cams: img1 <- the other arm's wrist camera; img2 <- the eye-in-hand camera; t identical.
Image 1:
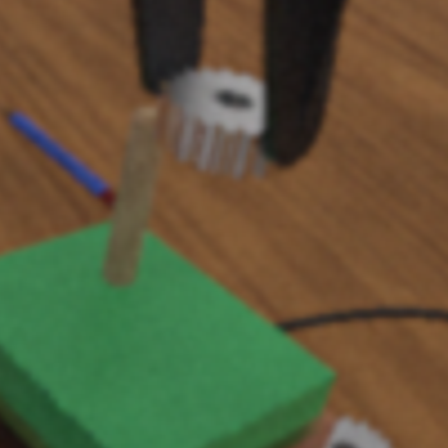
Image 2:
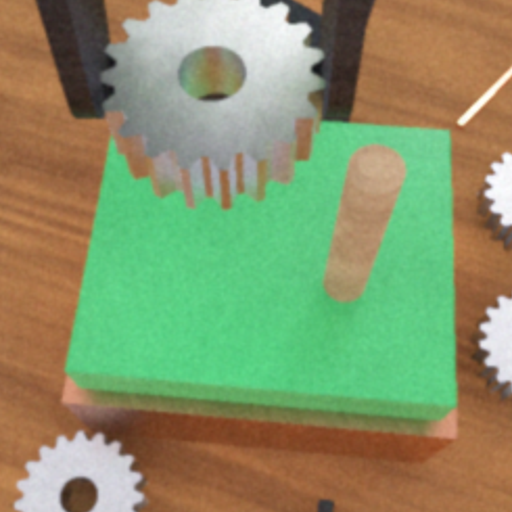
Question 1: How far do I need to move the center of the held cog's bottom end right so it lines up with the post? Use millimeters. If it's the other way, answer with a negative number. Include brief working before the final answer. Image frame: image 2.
Bottom at (216, 118), post at (378, 163)
Gap along the axis ≈ 5.9 mm
Pushed straight on, it lands at (217, 137)
Its miss has a component of 162.3 px left
Scale that way ≈ 5.3 px/mm
Offset = 162.3 / 5.3 = 30.6 mm
Answer: 30.6
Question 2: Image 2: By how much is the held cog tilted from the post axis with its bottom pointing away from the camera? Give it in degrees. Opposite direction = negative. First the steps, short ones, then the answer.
Bottom at (216, 118)
10 mm back along its center line: (213, 84)
If it were straight, that would be at (213, 84)
The difference has a component of 0.0 px towards the camera
At about 4.79 px/mm, that's 0.0 / 4.79 = 0.0 mm
Its top leans asin(0.0 / 10) = 0° that way
Answer: 0
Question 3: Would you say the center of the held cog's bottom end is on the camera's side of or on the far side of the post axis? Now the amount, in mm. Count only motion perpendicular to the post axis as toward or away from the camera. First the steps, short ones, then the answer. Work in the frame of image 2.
Image 2: bottom at (216, 118), post at (378, 163)
Image 1: bottom at (223, 144), post at (151, 112)
Let g be the gap along the axis, d the offset away from image 2's camera, and s the offset to the right in image 2
s ≈ -30.6 mm
In image 2 it looks 0.5 mm out along the axis: 0.54 g + 0.82 d + 0.17 s = 0.5
In image 1 it looks -4.5 mm out along the axis: 0.91 g - 0.31 d + 0.29 s = -4.5
Solving: g = 5.9 mm, d = 3.1 mm
Answer: 3.1 mm to the far side
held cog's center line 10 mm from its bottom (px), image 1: (231, 110)
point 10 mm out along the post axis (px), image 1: (158, 80)
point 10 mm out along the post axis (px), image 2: (387, 133)
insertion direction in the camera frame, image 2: [0.02, 0.40, 0.92]
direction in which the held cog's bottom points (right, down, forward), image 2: [0.03, 0.40, 0.92]
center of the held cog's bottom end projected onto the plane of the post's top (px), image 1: (218, 163)
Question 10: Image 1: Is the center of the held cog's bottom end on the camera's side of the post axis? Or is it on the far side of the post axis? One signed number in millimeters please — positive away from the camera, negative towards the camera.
-22.4
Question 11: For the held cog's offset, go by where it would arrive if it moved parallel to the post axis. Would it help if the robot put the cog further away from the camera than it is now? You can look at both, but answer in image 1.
Yes
